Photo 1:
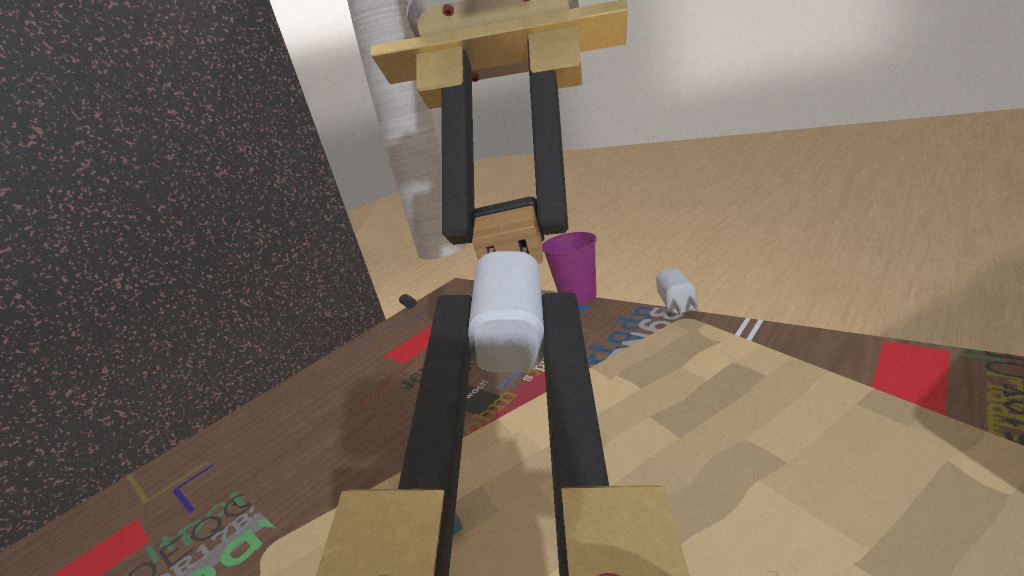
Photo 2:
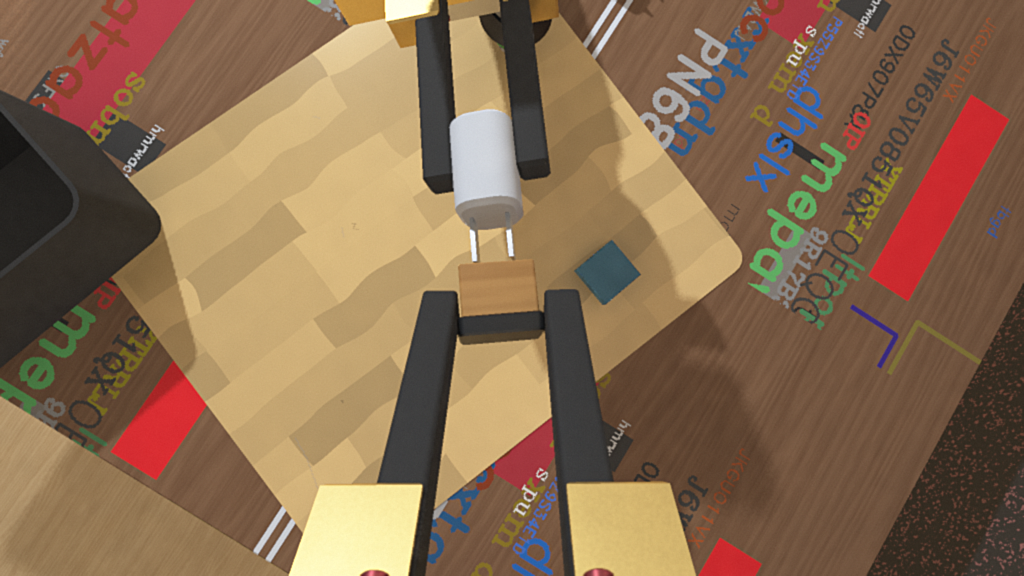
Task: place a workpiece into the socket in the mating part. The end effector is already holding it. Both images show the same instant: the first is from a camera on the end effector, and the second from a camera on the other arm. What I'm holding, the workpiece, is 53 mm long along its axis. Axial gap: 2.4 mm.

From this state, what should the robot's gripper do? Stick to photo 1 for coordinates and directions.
Twist the workpiece 12 deg counterclockwise, as seen from its back end. Then guide it straight in.
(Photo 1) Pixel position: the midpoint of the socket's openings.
[508, 251]
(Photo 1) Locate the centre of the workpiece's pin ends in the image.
[508, 254]
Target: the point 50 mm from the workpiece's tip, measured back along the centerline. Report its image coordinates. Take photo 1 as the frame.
[506, 341]
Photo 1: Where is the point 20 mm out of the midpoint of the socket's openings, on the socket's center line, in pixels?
[507, 280]
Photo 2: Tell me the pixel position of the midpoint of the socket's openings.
[495, 269]
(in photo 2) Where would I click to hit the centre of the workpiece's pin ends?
[494, 262]
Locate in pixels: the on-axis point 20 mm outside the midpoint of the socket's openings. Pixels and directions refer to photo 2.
[490, 215]
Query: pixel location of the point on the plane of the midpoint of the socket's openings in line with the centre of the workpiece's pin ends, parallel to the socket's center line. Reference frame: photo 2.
[495, 268]
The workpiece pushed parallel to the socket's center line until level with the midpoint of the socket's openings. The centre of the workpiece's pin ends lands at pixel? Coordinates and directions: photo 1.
[508, 251]
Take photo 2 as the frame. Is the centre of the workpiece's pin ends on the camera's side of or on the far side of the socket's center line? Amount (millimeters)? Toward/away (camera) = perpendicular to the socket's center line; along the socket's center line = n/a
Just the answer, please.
0 mm
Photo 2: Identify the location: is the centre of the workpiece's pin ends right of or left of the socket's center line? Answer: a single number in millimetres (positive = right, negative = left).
0
